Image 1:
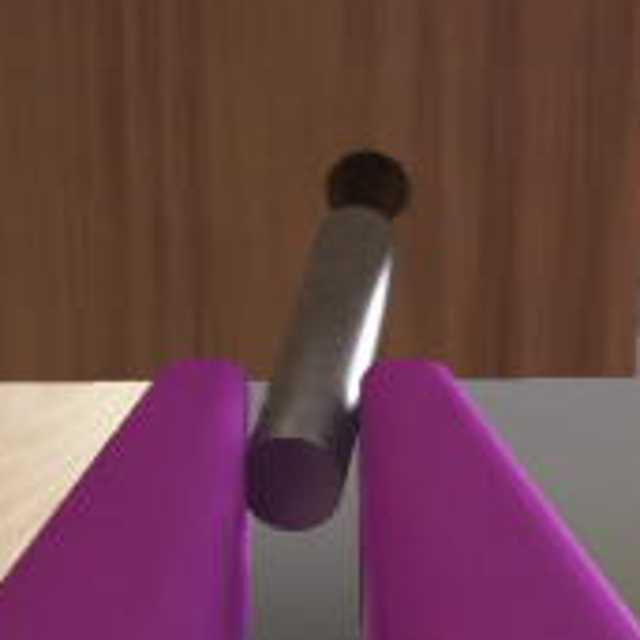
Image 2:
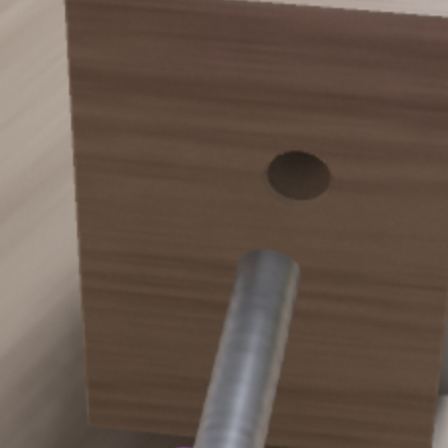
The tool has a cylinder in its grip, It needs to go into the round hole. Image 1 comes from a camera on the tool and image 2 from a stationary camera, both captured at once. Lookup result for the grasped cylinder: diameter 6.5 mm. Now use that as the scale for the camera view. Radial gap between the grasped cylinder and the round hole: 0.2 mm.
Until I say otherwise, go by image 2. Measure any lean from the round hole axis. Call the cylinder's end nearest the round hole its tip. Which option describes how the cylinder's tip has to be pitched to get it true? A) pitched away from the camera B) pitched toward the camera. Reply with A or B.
A
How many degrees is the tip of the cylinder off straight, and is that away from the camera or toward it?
7°, toward the camera
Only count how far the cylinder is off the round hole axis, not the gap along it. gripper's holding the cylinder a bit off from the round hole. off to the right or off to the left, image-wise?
to the left
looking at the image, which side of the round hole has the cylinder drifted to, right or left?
left
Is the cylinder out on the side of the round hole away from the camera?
Yes
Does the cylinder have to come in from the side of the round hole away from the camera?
Yes
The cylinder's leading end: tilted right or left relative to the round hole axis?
Right
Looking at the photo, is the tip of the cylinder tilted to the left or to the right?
To the right.
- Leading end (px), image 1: (357, 246)
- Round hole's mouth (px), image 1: (367, 192)
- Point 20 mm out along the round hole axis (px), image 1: (373, 303)
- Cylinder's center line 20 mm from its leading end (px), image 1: (326, 355)
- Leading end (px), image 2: (269, 270)
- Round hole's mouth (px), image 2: (298, 179)
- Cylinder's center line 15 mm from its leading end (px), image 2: (242, 387)
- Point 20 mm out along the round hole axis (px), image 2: (276, 310)
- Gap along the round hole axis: 13 mm
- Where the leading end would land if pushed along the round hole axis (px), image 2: (284, 185)
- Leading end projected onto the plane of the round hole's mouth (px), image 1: (354, 175)
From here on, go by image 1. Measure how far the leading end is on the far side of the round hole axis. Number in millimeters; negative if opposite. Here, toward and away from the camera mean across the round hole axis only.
-2
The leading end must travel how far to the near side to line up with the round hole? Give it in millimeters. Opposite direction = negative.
-2
